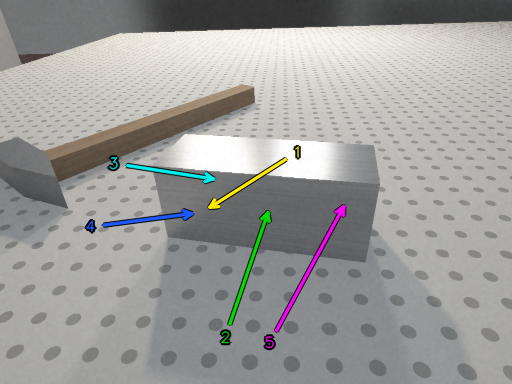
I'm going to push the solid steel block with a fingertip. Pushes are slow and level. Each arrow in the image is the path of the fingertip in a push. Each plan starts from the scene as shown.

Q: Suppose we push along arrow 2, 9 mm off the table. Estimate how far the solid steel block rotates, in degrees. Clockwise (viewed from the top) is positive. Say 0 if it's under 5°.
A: 0

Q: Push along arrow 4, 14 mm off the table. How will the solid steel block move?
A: It slides along with almost no turn.

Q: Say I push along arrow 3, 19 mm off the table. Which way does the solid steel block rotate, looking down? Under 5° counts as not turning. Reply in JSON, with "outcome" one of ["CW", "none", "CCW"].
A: {"outcome": "none"}
